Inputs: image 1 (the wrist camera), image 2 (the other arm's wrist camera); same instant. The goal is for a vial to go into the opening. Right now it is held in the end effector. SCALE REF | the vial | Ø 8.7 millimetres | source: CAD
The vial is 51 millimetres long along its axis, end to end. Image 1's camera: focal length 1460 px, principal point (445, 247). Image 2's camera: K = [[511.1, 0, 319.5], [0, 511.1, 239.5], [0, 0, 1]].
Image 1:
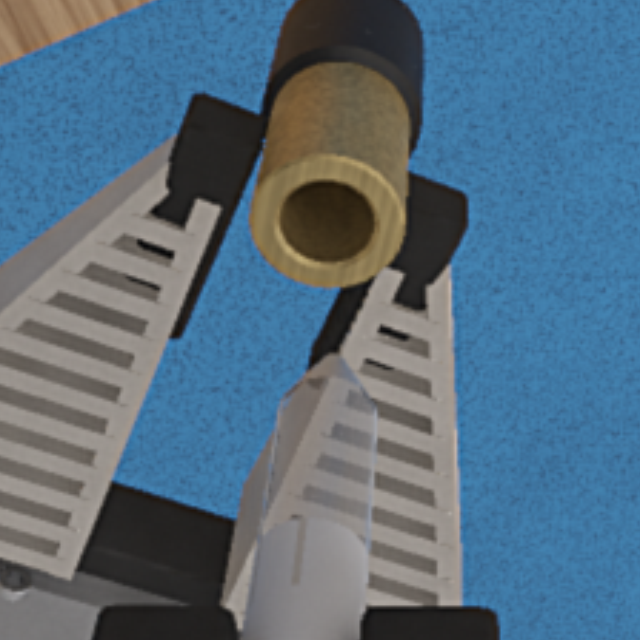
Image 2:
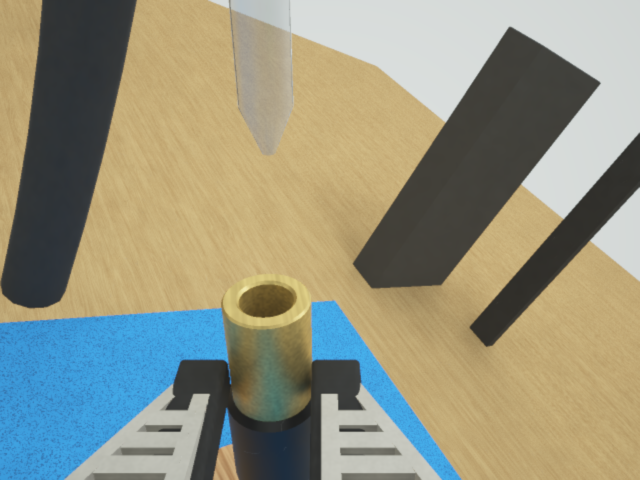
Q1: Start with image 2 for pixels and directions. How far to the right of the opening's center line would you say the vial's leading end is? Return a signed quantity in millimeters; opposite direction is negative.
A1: 2
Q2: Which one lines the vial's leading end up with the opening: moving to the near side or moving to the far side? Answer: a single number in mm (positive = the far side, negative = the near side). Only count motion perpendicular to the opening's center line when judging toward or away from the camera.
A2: -2
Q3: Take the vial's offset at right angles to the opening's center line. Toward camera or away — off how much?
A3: 2 mm away from the camera.
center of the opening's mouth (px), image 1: (326, 225)
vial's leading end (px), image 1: (333, 363)
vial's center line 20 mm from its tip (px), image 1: (317, 511)
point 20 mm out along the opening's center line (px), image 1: (311, 330)
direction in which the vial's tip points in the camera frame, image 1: [0.00, -0.52, 0.85]
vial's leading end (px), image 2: (268, 153)
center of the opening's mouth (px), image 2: (266, 298)
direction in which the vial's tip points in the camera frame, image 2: [0.01, 0.86, 0.51]
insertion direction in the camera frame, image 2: [0.01, 0.86, 0.51]
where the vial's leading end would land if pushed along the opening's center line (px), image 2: (276, 289)
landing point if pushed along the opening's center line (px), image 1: (351, 211)
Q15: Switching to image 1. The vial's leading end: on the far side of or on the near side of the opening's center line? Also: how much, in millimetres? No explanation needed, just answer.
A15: 2 mm to the near side
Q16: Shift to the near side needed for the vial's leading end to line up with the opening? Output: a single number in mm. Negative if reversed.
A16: -2
